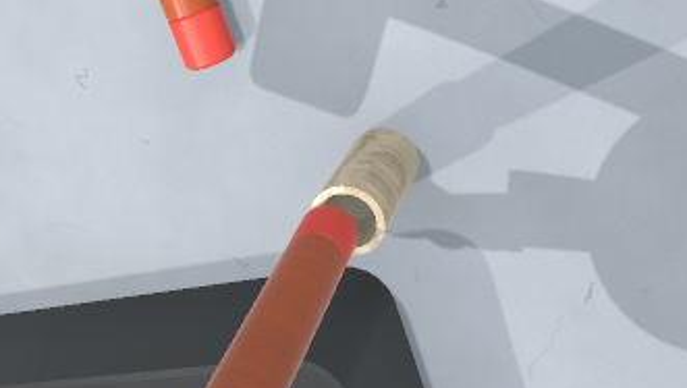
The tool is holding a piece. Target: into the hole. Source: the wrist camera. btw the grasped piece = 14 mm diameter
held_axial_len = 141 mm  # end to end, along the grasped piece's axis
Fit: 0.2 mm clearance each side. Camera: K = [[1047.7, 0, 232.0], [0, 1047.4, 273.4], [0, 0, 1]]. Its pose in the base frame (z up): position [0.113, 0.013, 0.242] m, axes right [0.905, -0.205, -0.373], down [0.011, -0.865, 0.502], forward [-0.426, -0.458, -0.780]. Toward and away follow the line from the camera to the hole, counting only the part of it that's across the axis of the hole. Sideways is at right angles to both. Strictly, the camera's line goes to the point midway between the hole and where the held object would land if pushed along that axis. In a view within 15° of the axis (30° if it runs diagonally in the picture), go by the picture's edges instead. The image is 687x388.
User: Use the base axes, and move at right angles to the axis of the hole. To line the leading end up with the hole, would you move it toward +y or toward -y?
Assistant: +y
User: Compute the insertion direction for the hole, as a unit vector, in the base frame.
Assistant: [0.00, 0.00, -1.00]
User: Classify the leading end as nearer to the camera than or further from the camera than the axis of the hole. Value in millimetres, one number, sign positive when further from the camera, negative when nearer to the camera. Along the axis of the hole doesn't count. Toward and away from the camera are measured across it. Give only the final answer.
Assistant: 3.4
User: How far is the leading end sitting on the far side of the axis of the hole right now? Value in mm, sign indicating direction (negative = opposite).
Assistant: 3.4
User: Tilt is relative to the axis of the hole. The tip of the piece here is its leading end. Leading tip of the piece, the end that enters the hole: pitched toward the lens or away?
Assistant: Away
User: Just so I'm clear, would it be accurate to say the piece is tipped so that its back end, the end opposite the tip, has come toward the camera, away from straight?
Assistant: Yes
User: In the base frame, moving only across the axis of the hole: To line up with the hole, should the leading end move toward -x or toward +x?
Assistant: +x
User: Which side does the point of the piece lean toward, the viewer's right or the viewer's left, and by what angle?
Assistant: The viewer's left, 3°
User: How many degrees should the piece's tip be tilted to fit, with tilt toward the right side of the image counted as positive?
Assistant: 3°
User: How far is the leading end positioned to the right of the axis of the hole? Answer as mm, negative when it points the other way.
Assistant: -2.2
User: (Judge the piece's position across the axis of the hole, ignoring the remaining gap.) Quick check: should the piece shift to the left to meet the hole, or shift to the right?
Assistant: It should shift to the right.
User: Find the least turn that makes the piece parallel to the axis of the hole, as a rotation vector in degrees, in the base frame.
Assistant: [0, -3, 0]
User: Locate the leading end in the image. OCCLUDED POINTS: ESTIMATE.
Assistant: [330, 230]
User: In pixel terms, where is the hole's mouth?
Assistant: [346, 221]
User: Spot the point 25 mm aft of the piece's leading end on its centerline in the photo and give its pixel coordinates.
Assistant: [301, 285]
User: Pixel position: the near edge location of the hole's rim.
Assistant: [361, 199]
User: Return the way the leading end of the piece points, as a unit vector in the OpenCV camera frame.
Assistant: [0.32, -0.51, 0.80]
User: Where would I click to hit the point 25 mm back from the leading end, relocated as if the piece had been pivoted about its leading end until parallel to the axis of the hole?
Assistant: [295, 284]
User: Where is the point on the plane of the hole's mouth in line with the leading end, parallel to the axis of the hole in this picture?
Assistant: [332, 226]
